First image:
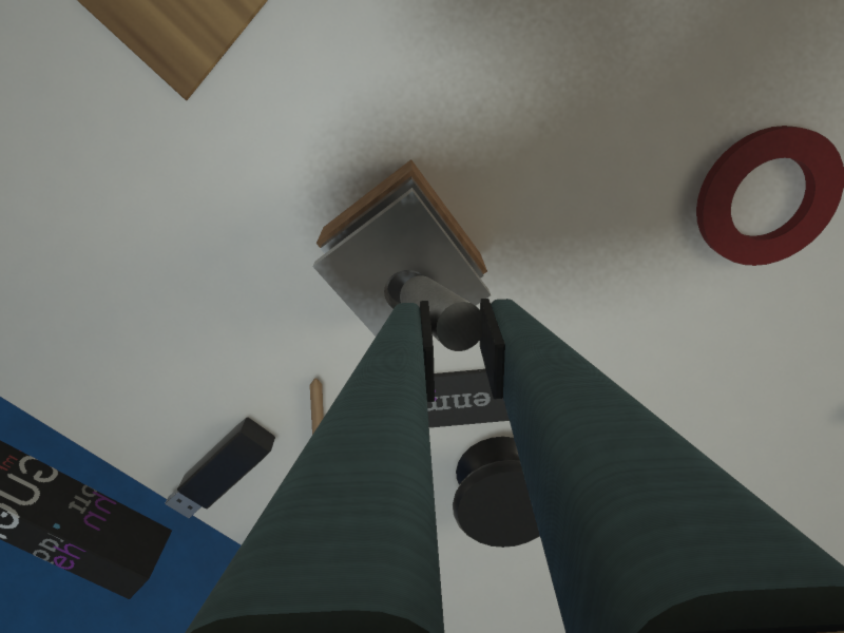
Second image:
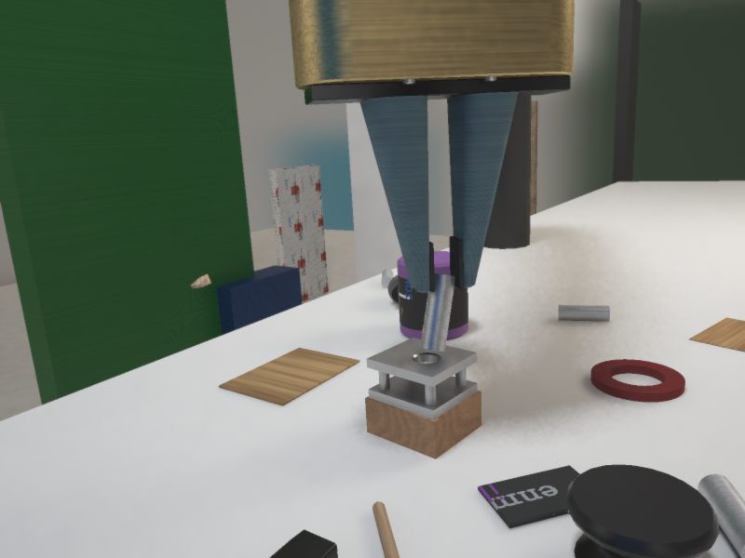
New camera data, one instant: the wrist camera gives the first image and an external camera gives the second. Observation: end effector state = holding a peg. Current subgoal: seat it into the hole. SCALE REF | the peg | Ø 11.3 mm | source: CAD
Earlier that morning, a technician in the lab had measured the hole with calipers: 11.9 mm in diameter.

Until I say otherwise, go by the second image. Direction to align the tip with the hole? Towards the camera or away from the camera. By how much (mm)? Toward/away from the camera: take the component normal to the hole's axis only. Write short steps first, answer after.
The second image: tip at [432, 349], hole at [426, 357]
The first image: tip at [419, 295], hole at [407, 292]
Let g be the gap along the axis, d the offset away from the second image's camera, and s the offset to the right in the second image
s ≈ 3.0 mm
In the second image it looks 3.9 mm out along the axis: 0.93 g + 0.37 d = 3.9
In the first image it looks 1.1 mm out along the axis: 0.4 g - 0.88 d + 0.27 s = 1.1
Solving: g = 3.7 mm, d = 1.3 mm
Answer: 1.3 mm towards
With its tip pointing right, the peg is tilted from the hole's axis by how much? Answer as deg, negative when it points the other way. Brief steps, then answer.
Tip at [432, 349]
30 mm back along its center line: [441, 284]
If it were straight, that would be at [430, 285]
The difference has a component of 11.7 px right
At about 2.23 px/mm, that's 11.7 / 2.23 = 5.2 mm
Its rear end leans asin(5.2 / 30) = 10° that way, so its tip points left
Answer: -10
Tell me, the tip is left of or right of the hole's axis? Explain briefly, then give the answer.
Tip at [432, 349], hole at [426, 357]
Gap along the axis ≈ 3.7 mm
Pushed straight in, it lands at [432, 356]
Its miss has a component of 6.5 px right
Scale that way ≈ 2.2 px/mm
Offset = 6.5 / 2.2 = 3.0 mm
Answer: Right
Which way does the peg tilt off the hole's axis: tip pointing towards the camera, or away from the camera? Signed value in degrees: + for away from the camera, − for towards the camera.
-15
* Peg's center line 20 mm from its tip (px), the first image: [441, 312]
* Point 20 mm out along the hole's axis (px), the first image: [408, 323]
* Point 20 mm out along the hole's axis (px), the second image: [424, 315]
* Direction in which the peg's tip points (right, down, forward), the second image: [-0.14, 0.99, -0.01]
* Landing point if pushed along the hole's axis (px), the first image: [419, 290]
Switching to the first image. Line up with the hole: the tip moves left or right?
Left
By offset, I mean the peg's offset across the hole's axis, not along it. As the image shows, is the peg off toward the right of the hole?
Yes
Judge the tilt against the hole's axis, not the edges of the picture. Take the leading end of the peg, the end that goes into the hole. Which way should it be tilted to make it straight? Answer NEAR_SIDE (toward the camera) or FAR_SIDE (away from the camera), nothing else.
NEAR_SIDE
